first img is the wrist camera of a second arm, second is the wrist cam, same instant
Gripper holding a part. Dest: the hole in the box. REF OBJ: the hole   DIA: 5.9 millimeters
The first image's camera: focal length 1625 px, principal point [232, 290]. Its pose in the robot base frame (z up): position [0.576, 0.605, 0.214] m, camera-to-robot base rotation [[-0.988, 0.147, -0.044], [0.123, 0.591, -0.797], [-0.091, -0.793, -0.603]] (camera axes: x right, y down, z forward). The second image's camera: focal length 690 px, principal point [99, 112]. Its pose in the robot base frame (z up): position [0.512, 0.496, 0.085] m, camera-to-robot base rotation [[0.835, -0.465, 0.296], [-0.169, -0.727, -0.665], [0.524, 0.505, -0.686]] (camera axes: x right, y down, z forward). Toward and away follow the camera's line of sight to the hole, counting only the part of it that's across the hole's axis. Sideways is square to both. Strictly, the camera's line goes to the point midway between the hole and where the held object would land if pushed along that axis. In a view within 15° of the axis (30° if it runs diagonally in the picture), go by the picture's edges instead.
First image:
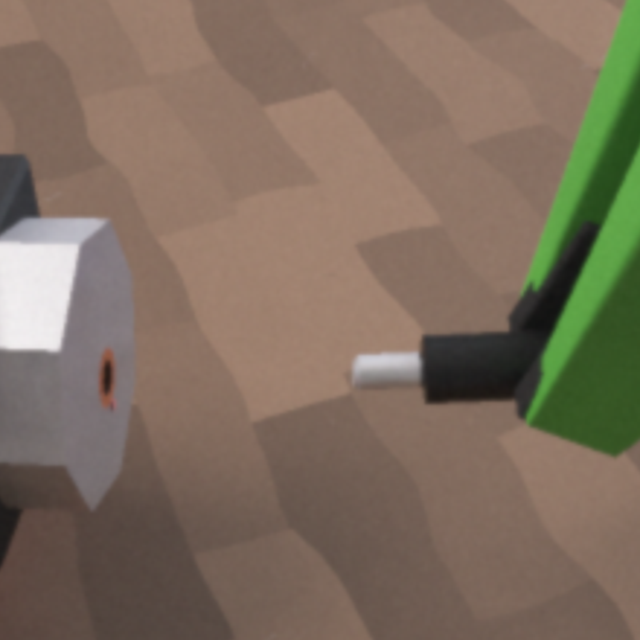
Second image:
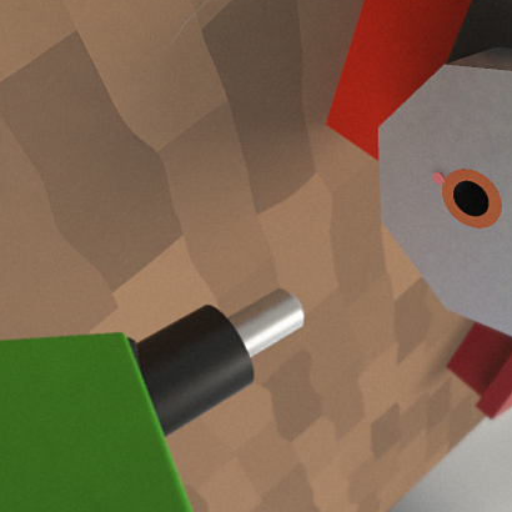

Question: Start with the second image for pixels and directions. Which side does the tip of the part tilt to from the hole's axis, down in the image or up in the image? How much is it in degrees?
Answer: up, 3°

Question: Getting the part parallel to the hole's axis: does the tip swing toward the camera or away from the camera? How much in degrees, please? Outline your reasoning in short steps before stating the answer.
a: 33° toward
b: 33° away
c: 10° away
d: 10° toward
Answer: If it were straight, the part would be seen about 53° from end-on
It's seen about 63° from end-on
Its tail end leans 63 - 53 = 10° away from the camera, so its tip points toward the camera
Final answer: c

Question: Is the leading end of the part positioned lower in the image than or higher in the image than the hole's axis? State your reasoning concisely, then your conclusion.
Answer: Tip at [293, 304], hole at [470, 198]
Gap along the axis ≈ 39.3 mm
Pushed straight in, it lands at [470, 213]
Its miss has a component of 13.0 px down in the image
Scale that way ≈ 6.78 px/mm
Offset = 13.0 / 6.78 = 1.9 mm
Final answer: lower

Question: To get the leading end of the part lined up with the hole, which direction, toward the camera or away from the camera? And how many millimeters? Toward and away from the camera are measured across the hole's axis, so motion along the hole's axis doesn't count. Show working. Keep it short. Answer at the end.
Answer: The second image: tip at [293, 304], hole at [470, 198]
The first image: tip at [353, 373], hole at [107, 377]
Let g be the gap along the axis, d the offset away from the second image's camera, and s the offset downward in the second image
s ≈ 1.9 mm
In the second image it looks 25.5 mm out along the axis: 0.62 g + 0.79 d - 0.01 s = 25.5
In the first image it looks 38.3 mm out along the axis: 0.97 g + 0.25 d - 0.06 s = 38.3
Solving: g = 39.2 mm, d = 1.5 mm
Final answer: toward, 1.5 mm
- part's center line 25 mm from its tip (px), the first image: [514, 365]
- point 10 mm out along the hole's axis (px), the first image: [168, 380]
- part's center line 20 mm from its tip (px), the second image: [167, 379]
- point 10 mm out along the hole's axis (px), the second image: [431, 218]
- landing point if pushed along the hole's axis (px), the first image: [109, 364]
